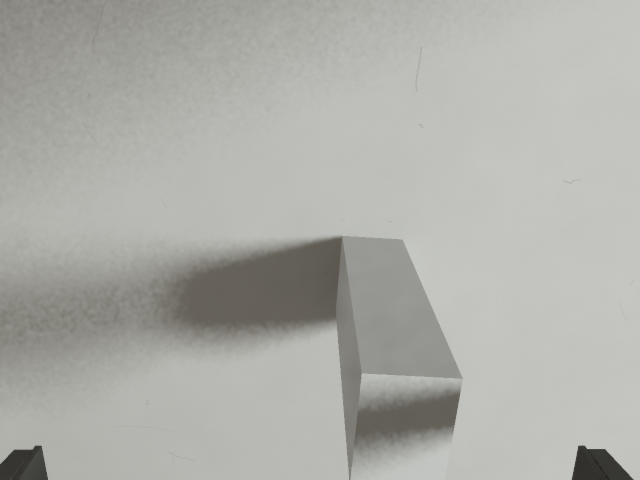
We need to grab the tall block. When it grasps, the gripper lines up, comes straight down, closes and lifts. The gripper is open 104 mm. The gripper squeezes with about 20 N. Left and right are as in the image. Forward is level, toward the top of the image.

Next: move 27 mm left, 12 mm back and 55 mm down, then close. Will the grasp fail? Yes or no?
Yes

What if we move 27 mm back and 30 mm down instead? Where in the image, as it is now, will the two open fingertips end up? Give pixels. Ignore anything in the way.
(114, 471) and (509, 471)
